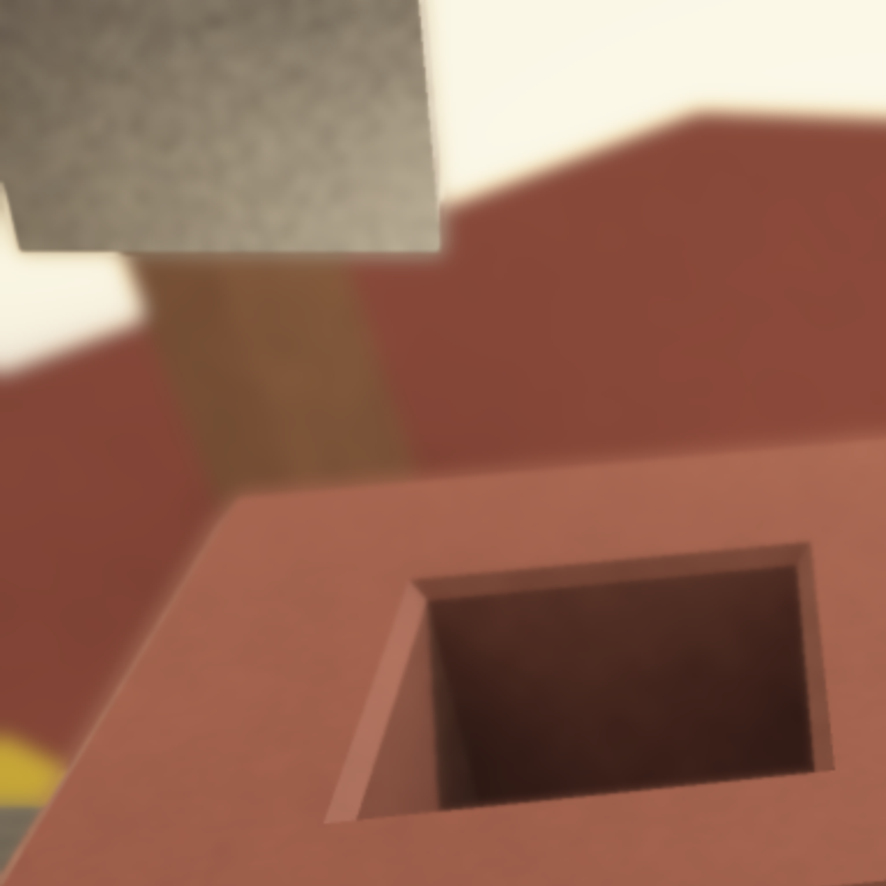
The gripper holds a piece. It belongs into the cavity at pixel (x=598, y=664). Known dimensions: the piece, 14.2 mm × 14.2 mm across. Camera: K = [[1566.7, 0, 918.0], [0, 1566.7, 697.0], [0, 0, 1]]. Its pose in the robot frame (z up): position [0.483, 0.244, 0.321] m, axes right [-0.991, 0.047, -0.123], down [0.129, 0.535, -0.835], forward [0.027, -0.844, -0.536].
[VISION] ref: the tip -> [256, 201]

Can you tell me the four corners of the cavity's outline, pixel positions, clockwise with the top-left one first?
[423, 586], [795, 550], [813, 760], [349, 808]
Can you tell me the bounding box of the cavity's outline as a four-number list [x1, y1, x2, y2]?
[349, 550, 813, 808]
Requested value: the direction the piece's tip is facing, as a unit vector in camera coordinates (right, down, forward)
[-0.07, 0.85, 0.53]
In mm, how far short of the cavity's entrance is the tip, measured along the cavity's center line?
17 mm
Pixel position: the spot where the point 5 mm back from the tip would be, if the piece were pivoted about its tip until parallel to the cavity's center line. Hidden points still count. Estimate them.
[218, 68]
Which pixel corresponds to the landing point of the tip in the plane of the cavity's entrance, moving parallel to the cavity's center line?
[363, 585]
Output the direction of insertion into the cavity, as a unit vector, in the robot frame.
[0.07, -0.01, -1.00]
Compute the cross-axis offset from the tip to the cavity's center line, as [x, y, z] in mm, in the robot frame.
[-11.7, 8.4, -0.9]
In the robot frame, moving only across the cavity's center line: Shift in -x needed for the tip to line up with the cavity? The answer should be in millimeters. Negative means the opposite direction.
12
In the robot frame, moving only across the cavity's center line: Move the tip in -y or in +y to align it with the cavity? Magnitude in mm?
+y, 8 mm
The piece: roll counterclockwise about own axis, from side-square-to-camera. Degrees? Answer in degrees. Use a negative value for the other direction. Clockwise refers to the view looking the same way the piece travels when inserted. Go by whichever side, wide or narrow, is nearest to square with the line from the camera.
-8
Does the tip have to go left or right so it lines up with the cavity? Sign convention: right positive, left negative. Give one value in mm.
9
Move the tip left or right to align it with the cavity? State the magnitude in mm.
right, 9 mm
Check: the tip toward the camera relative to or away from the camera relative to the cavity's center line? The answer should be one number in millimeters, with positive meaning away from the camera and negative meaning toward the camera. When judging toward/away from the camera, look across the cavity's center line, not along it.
11
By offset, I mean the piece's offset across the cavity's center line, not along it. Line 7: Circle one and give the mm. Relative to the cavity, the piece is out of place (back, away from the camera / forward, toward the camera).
Back, away from the camera, 11 mm
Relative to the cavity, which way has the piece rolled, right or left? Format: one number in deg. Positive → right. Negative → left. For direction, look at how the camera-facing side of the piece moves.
8
